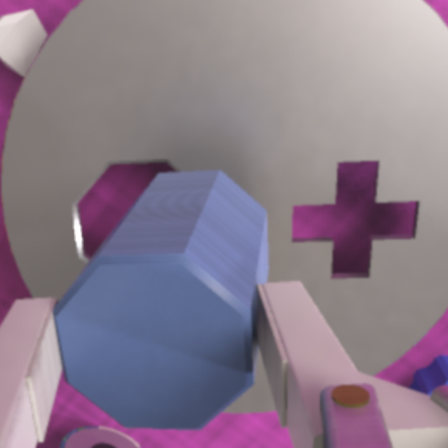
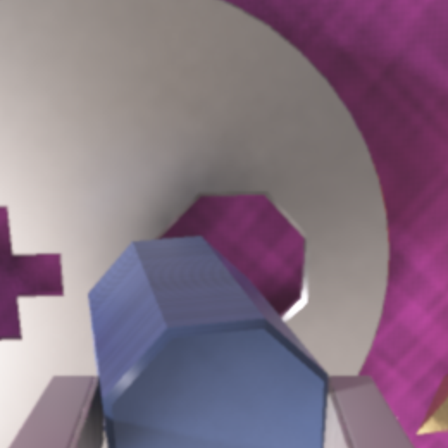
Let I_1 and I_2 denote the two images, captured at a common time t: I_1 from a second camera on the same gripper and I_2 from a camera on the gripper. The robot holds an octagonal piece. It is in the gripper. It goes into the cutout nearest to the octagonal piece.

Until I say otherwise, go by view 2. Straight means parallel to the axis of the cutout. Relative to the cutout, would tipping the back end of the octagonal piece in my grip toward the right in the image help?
No

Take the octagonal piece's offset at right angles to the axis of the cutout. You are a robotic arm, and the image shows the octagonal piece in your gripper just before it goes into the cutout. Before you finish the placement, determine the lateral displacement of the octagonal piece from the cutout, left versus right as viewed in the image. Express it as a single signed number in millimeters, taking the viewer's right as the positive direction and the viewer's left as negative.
-16.4 mm

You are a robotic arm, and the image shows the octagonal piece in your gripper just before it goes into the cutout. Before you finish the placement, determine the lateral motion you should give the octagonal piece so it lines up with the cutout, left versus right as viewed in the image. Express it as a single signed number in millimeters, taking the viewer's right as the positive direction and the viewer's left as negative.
+16.4 mm

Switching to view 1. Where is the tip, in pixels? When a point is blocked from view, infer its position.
(195, 240)

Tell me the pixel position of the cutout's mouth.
(142, 229)

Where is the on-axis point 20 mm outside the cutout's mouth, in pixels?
(133, 254)

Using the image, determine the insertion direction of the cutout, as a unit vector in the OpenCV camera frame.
[0.10, -0.46, 0.88]

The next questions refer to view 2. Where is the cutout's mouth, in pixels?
(231, 272)

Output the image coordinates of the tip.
(170, 316)

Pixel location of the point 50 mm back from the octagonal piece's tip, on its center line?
(214, 416)

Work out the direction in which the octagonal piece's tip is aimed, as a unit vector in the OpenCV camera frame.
[-0.18, -0.44, 0.88]

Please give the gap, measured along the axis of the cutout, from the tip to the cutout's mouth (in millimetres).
21.1 mm

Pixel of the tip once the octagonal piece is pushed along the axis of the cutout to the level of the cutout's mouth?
(167, 288)

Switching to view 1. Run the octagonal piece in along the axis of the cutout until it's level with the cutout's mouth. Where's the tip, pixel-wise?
(199, 214)
